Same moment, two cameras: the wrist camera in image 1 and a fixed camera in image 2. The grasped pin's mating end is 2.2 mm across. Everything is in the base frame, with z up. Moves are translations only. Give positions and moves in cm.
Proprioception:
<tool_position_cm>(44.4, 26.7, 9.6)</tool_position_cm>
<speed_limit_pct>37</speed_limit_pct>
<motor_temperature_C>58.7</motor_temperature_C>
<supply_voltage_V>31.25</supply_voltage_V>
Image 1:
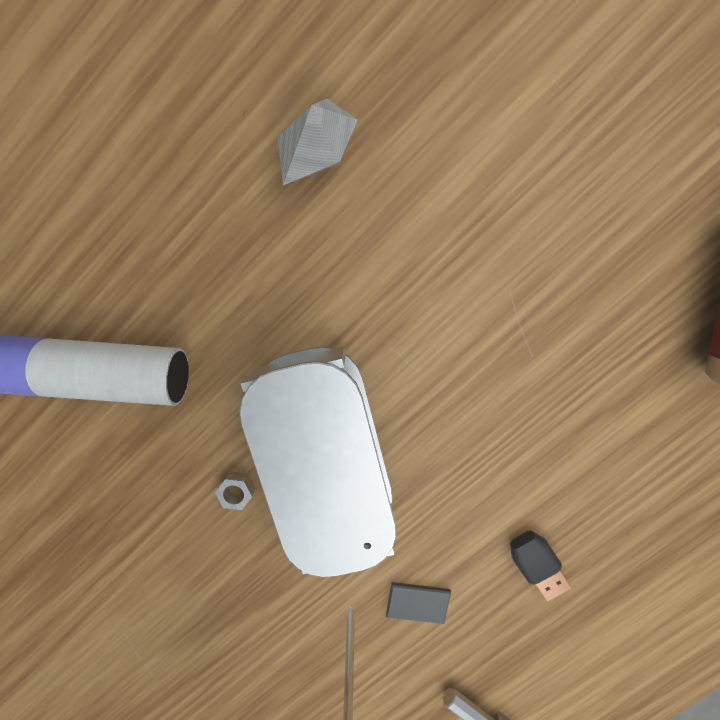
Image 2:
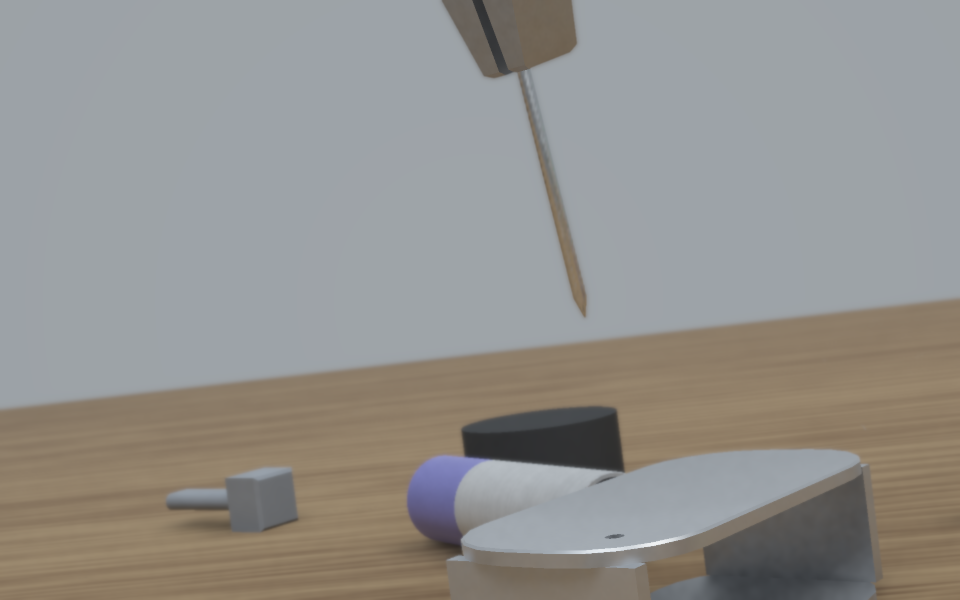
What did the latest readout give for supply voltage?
31.25 V

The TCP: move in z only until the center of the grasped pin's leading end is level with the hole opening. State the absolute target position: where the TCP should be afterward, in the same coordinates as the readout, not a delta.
(44.4, 26.7, 6.4)
